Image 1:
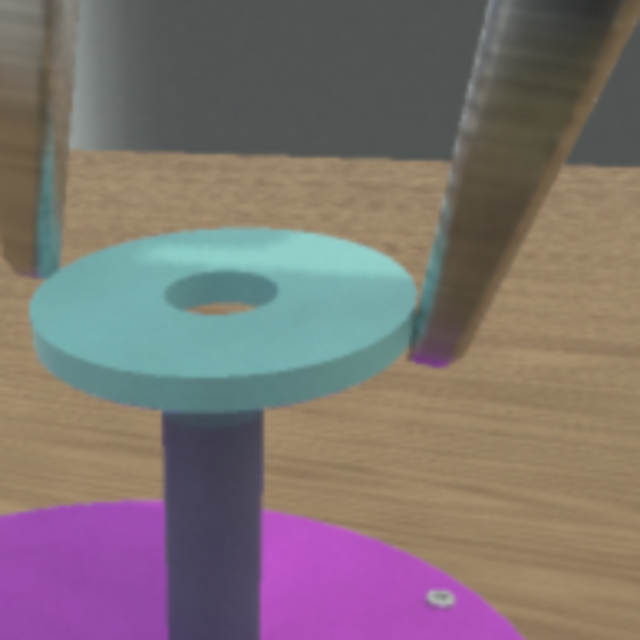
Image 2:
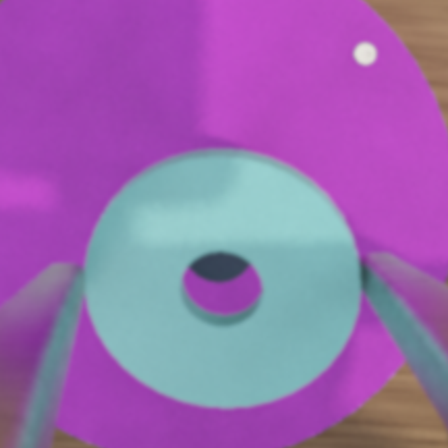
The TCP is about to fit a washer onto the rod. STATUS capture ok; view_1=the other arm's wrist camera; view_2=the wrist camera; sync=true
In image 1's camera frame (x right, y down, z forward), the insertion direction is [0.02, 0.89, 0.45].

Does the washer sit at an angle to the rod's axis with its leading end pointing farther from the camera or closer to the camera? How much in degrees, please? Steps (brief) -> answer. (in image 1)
If it were straight, the washer would be seen about 74° from end-on
It's seen about 66° from end-on
Its tail end leans 74 - 66 = 8° closer to the camera, so its leading end points farther from the camera
Answer: Farther, 8°

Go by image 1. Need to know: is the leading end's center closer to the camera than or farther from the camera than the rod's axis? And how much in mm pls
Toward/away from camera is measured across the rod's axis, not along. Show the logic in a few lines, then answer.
Image 1: leading end at [221, 325], rod at [213, 408]
Image 2: leading end at [223, 278], rod at [217, 247]
Let g be the gap along the axis, d the offset away from image 1's camera, and s the offset to the right in image 1
s ≈ 1.1 mm
In image 1 it looks 9.9 mm out along the axis: 0.94 g + 0.35 d = 9.9
In image 2 it looks 4.6 mm out along the axis: 0.28 g - 0.78 d - 0.56 s = 4.6
Solving: g = 11.5 mm, d = -2.6 mm
Answer: Closer, 2.6 mm

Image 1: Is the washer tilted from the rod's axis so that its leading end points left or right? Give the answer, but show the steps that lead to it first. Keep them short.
Leading end at [221, 325]
10 mm back along its center line: [218, 243]
If it were straight, that would be at [221, 240]
The difference has a component of 2.8 px left
At about 8.79 px/mm, that's 2.8 / 8.79 = 0.3 mm
Its tail end leans asin(0.3 / 10) = 2° that way, so its leading end points right
Answer: Right
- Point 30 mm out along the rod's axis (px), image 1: [211, 160]
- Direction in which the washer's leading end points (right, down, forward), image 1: [0.06, 0.83, 0.56]
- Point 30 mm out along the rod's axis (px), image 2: [200, 302]
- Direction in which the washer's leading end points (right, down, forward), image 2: [0.05, -0.44, 0.89]
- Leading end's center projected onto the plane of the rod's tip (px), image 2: [228, 259]
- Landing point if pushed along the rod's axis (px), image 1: [221, 416]

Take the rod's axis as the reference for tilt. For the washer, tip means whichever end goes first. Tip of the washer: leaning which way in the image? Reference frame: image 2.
Left

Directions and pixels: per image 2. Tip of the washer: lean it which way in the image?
Right
